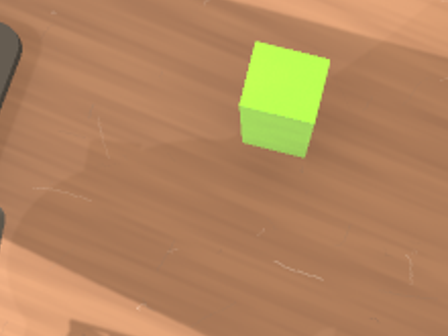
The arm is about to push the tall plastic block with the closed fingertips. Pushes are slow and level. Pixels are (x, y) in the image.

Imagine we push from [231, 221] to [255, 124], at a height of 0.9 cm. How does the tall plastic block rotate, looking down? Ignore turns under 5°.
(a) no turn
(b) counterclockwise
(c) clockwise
c
